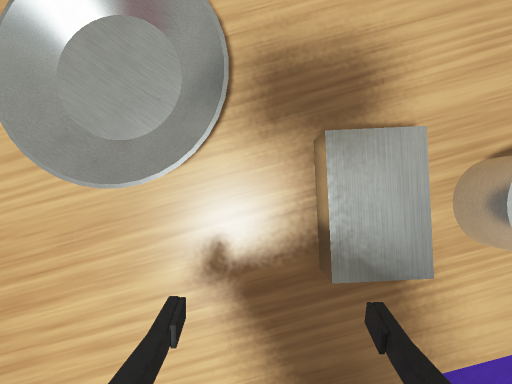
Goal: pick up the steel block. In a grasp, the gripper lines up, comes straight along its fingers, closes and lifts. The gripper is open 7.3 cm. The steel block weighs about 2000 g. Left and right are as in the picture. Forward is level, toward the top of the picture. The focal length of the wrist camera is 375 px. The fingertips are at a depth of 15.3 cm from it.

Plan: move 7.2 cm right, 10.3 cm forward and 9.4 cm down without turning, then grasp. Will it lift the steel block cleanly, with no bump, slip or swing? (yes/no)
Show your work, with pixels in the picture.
Open fingertips: [321, 107] and [432, 110]
Their height above the table: 2.5 cm
Way in: clear.
Between the pads: nothing. They close 0.3 cm to the side of it.
Answer: no

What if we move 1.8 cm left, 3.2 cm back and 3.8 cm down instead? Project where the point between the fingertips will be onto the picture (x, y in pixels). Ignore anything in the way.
[237, 349]

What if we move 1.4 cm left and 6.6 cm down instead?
[245, 274]

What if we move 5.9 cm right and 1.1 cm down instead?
[410, 301]

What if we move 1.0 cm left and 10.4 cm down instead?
[253, 262]
